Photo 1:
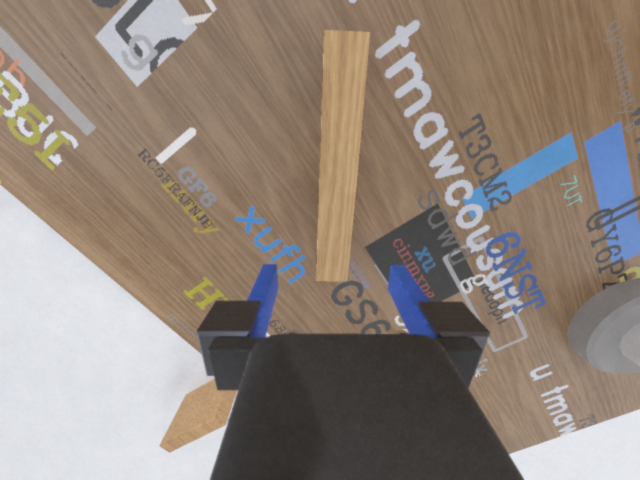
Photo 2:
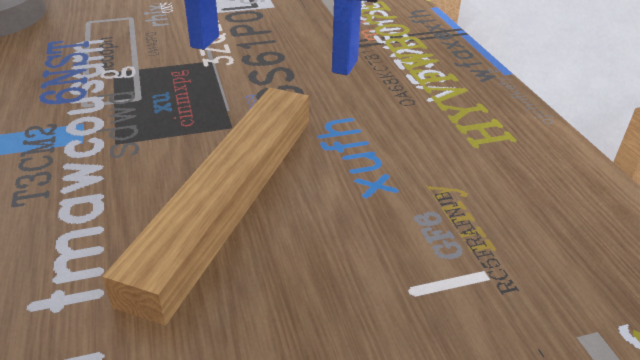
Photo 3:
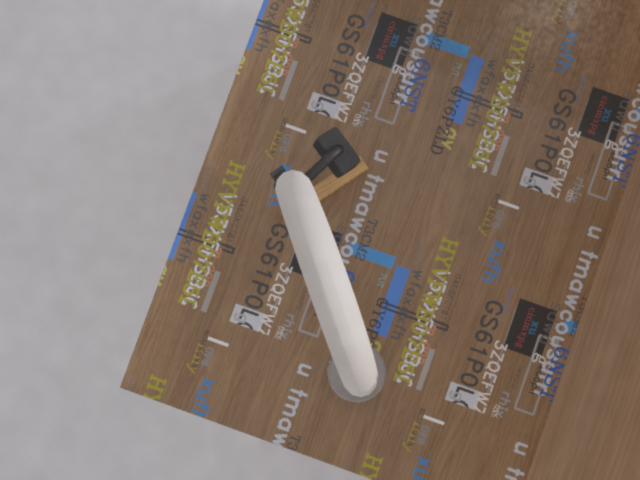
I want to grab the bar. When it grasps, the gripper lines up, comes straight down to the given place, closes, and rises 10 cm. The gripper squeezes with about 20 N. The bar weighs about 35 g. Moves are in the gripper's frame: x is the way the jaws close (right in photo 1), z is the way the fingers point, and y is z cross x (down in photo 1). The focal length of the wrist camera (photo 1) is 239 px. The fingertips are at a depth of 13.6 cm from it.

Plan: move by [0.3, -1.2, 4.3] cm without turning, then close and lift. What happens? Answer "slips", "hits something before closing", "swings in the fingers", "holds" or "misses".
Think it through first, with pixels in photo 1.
Open fingertips: [290, 230] and [378, 231]
Their height above the table: 0.7 cm
Way in: clear.
The fingers overlap it by 1.0 cm from their tips.
Width at the pads: 2.2 cm
Once gripped, the pads press on it head-on.
Weight: about 35 g
Center of mass: [337, 177], 3.8 cm horizontally from the middle of where it's gripped
The pads can hold that.
Answer: holds
